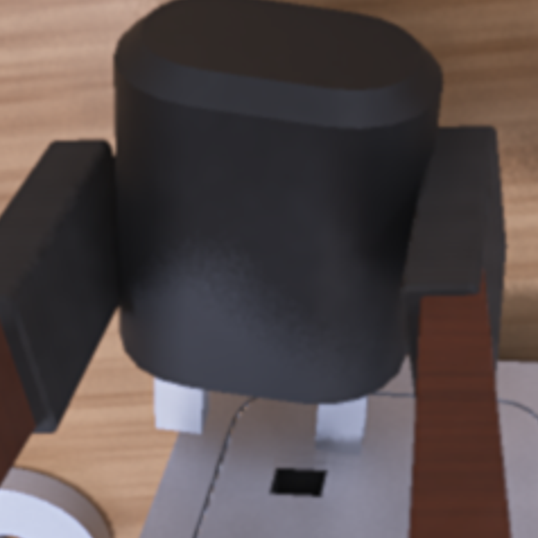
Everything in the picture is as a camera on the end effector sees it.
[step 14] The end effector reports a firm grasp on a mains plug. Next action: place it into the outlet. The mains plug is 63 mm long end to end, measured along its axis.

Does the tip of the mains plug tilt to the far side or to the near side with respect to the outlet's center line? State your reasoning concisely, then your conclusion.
If it were straight, the mains plug would be seen about 46° from end-on
It's seen about 44° from end-on
Its rear end leans 46 - 44 = 2° to the near side, so its tip points to the far side
Final answer: far side
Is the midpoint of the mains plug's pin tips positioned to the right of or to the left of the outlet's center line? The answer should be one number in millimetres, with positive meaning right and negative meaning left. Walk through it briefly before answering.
Tip at [261, 433], outlet at [379, 486]
Gap along the axis ≈ 1.7 mm
Pushed straight in, it lands at [261, 442]
Its miss has a component of 114.8 px left
Scale that way ≈ 7.39 px/mm
Offset = 114.8 / 7.39 = 15.5 mm
Final answer: -15.5
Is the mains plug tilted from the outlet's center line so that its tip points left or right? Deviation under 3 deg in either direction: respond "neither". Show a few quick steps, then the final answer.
Tip at [261, 433]
50 mm back along its center line: [278, 132]
If it were straight, that would be at [232, 126]
The difference has a component of 45.8 px right
At about 8.58 px/mm, that's 45.8 / 8.58 = 5.3 mm
Its rear end leans asin(5.3 / 50) = 6° that way, so its tip points left
Final answer: left
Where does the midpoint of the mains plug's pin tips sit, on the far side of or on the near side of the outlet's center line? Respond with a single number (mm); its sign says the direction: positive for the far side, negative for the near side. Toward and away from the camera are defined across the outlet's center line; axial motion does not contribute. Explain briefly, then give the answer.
Tip at [261, 433], outlet at [379, 486]
Gap along the axis ≈ 1.7 mm
Pushed straight in, it lands at [261, 442]
Its miss has a component of 56.5 px to the far side
Scale that way ≈ 5.39 px/mm
Offset = 56.5 / 5.39 = 10.5 mm
Final answer: 10.5
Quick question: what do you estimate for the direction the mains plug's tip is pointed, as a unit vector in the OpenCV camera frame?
[-0.14, 0.84, 0.52]
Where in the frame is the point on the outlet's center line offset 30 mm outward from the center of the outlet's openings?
[374, 313]
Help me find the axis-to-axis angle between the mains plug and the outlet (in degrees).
6 deg
